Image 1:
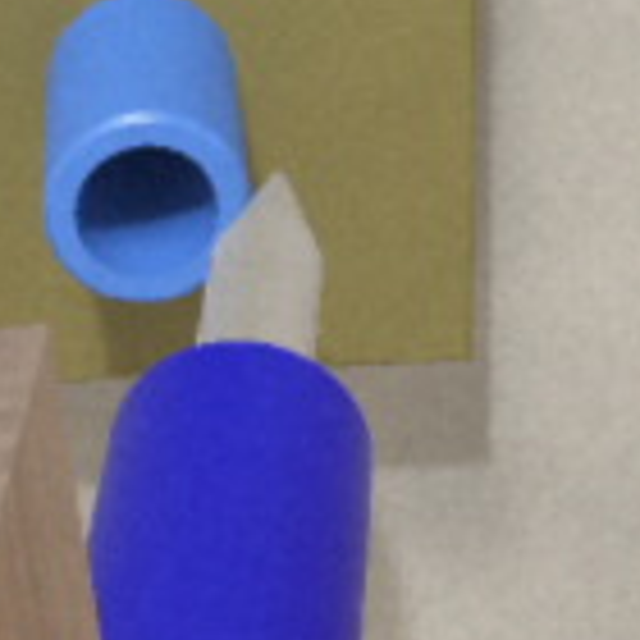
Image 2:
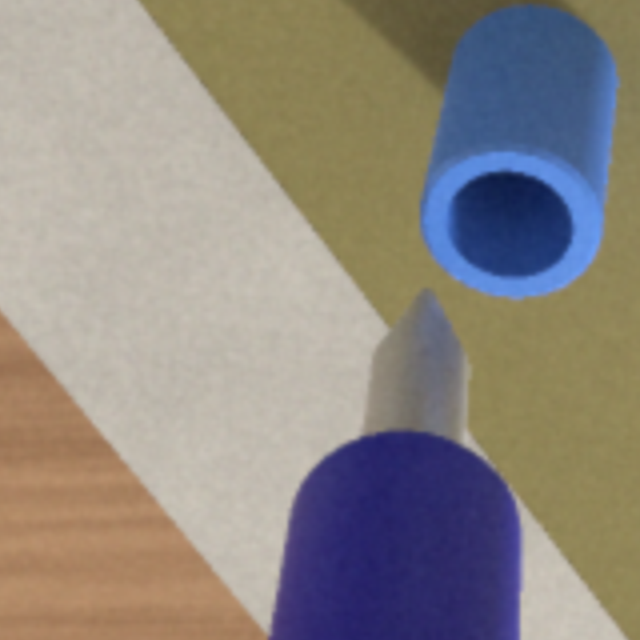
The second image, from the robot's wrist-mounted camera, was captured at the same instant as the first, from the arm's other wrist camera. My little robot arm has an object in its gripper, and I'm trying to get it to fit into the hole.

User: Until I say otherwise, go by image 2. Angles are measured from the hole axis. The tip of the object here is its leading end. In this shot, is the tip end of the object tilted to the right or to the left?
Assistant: It's tilted to the left.
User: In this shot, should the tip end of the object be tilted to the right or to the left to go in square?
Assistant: It should be tilted to the right.
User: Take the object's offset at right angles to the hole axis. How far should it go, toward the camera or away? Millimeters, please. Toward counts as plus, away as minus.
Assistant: +5.9 mm
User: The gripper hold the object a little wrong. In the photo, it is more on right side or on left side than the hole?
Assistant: Left side
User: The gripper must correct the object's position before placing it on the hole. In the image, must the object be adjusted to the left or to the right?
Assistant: To the right
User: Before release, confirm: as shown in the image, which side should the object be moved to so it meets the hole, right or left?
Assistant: Right
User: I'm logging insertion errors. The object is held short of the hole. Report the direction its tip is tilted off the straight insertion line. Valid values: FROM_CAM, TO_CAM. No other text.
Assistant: FROM_CAM
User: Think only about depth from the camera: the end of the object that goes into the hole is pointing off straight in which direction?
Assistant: Away from the camera
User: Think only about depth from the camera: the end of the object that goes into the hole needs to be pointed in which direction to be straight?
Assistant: Toward the camera
